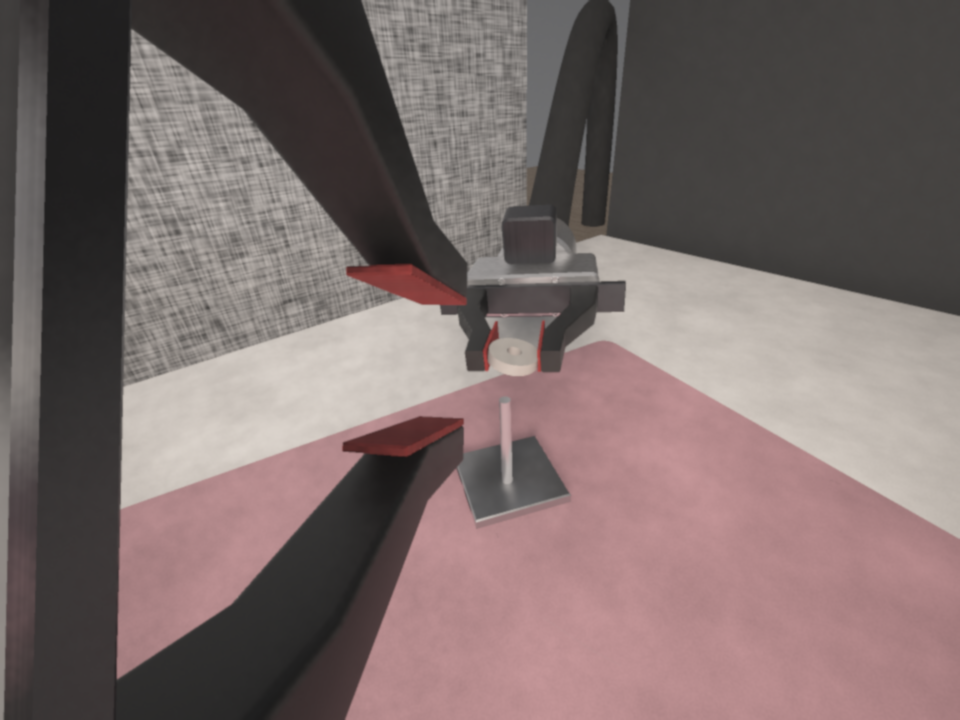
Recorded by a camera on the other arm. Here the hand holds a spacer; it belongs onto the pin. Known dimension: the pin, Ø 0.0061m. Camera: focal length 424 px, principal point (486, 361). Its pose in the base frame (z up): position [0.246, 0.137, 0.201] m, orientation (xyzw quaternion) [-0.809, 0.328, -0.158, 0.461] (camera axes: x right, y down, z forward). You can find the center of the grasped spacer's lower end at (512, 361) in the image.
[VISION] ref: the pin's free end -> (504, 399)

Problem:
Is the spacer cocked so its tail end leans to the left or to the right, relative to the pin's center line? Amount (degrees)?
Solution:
Right, 9.9°
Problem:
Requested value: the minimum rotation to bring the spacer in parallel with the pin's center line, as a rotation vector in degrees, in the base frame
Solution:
[-8, -6, 0]
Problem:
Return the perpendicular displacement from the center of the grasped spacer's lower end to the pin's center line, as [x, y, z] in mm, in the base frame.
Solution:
[-2.6, 3.6, 0.0]
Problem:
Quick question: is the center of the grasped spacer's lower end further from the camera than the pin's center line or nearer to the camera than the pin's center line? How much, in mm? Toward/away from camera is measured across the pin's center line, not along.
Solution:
Nearer, 0.7 mm
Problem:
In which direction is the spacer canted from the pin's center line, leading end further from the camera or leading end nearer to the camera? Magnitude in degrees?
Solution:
Further, 1.8°
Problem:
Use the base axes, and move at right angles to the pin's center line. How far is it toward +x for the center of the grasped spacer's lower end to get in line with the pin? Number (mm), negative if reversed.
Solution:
-2.6
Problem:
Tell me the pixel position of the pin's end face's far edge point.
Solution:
(504, 396)
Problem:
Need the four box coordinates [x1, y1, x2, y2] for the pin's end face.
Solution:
[498, 396, 510, 403]
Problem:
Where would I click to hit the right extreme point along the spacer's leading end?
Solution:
(537, 364)
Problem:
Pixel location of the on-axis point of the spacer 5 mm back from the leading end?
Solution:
(514, 353)
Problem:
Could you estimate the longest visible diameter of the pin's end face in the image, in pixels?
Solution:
12 px
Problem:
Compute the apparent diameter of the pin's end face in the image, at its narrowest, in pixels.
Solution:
7 px
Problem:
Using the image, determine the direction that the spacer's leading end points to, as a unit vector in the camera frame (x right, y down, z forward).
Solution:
[-0.13, 0.82, 0.55]
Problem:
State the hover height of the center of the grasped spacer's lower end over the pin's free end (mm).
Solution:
23.9 mm
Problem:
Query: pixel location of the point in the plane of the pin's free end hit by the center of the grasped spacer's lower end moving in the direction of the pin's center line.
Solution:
(513, 400)
